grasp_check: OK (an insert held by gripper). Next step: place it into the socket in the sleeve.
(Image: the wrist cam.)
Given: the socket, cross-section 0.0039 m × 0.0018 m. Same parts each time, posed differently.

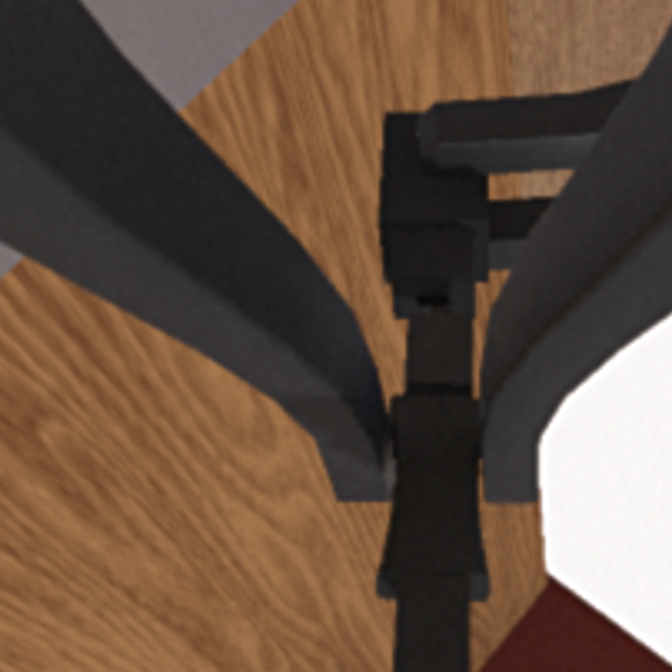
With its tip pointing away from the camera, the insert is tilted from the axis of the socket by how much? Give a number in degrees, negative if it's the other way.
18
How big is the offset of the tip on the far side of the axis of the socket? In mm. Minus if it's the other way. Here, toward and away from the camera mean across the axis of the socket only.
0.8
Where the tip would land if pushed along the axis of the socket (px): (440,305)

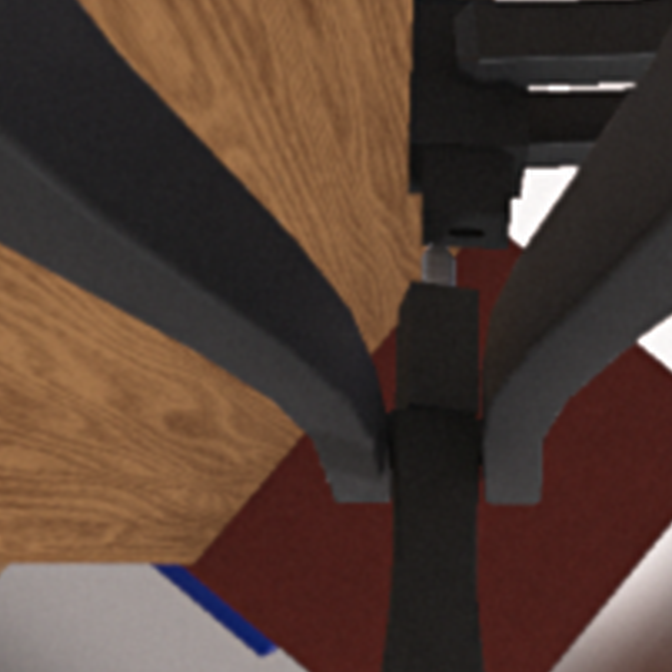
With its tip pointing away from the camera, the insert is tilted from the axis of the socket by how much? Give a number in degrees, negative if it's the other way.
2
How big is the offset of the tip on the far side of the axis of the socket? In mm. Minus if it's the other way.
1.0
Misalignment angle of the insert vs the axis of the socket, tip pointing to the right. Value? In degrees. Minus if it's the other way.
0
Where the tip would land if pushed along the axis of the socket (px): (438,237)

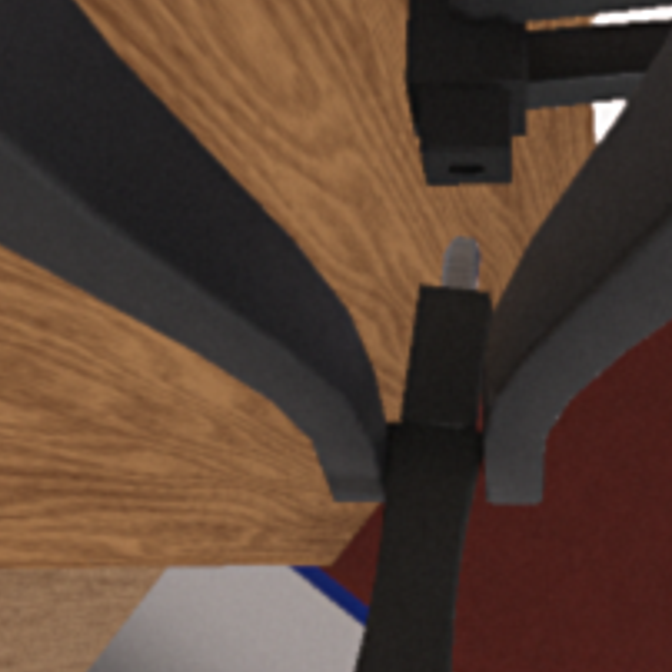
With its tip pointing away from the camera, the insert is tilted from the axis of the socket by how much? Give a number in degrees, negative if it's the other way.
-9
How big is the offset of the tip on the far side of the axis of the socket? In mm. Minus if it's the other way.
-3.0
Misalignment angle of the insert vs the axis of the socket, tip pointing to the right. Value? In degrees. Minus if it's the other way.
7
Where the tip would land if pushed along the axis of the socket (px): (466,152)

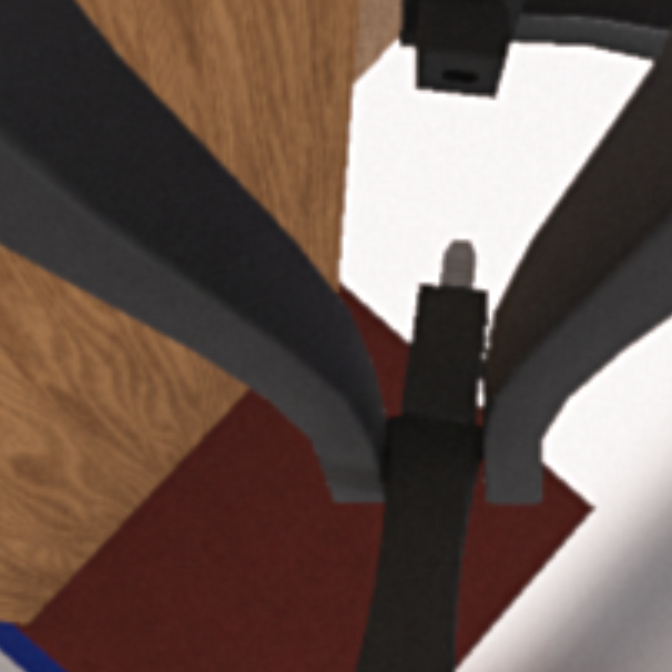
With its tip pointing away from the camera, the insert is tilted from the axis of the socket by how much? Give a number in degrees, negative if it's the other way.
-9
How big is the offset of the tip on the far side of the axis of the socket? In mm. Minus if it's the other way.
-0.9
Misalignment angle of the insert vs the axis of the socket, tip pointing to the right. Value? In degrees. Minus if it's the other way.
7
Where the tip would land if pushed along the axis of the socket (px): (463,70)

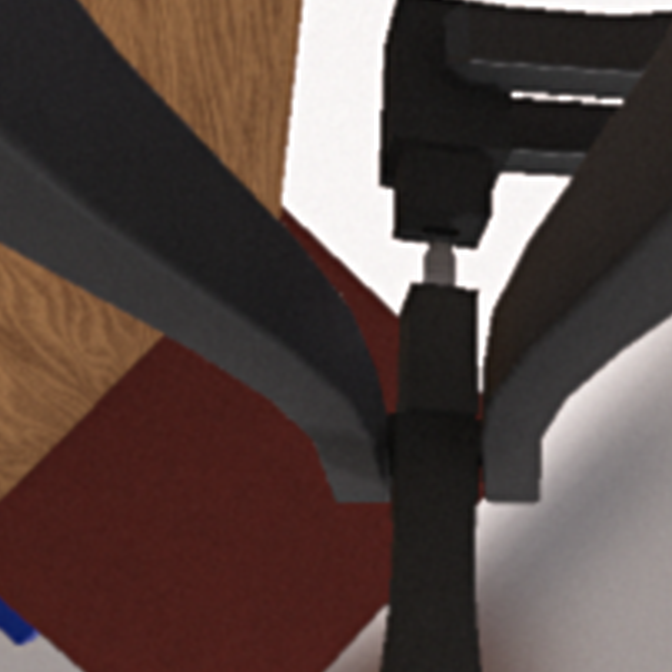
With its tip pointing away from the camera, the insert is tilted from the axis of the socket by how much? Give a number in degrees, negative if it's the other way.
0
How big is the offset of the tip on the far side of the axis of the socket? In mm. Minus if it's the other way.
0.1
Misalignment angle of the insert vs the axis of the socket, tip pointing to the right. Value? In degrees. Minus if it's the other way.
0
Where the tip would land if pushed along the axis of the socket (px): (440,231)

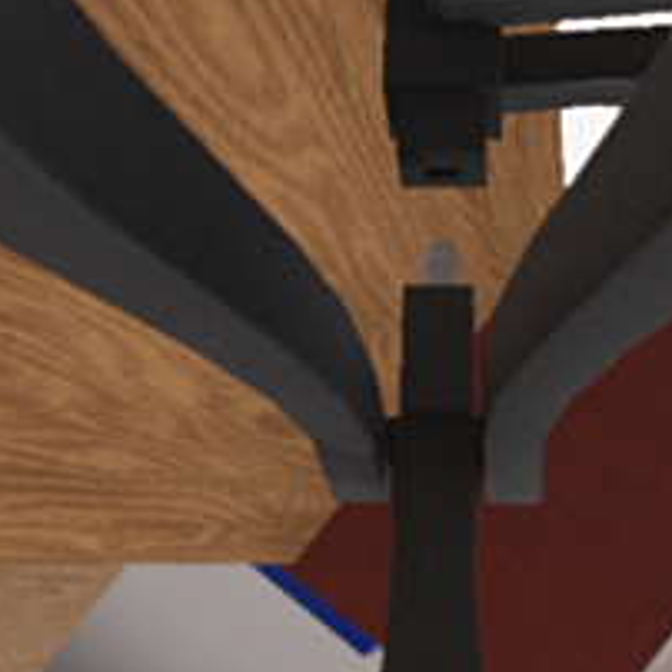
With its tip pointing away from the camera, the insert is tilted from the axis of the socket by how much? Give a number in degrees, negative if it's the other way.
0
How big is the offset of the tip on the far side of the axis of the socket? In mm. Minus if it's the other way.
0.0
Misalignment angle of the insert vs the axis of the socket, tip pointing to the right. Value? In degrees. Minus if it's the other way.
0
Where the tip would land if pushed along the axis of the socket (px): (442,172)

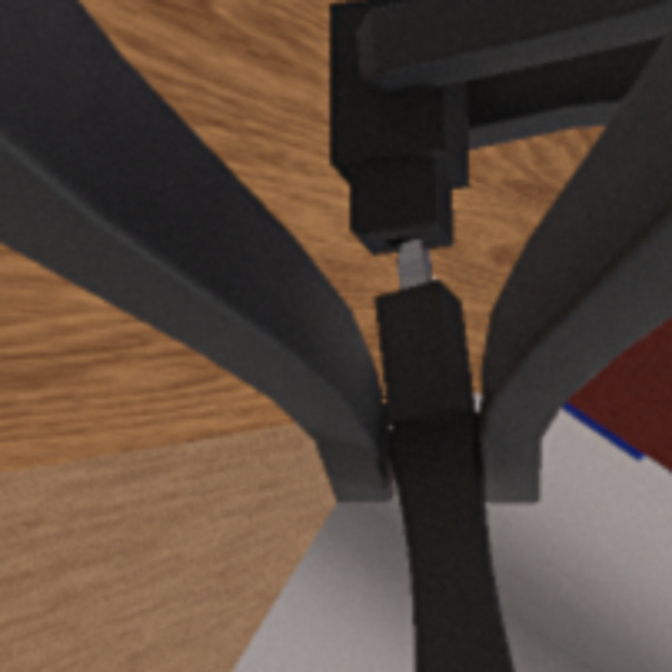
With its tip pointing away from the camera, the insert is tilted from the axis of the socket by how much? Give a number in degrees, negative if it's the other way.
6
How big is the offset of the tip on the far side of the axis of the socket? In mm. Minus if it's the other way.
-3.8
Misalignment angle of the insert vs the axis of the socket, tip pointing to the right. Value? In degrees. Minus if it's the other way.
-5
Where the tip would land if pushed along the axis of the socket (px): (411,227)

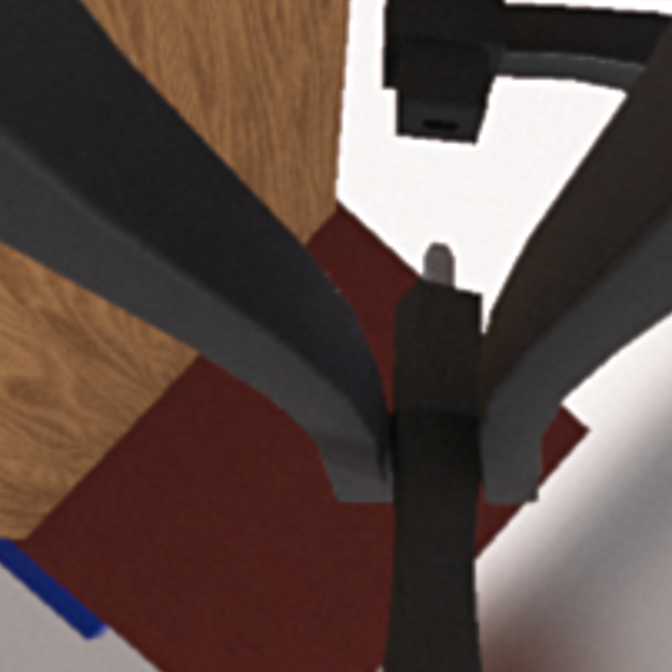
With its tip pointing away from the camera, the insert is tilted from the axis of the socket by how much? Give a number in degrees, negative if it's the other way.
0
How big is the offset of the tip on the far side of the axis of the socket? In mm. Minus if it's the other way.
-1.1
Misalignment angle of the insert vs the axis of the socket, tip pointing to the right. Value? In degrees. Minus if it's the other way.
0
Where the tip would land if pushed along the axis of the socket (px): (442,119)
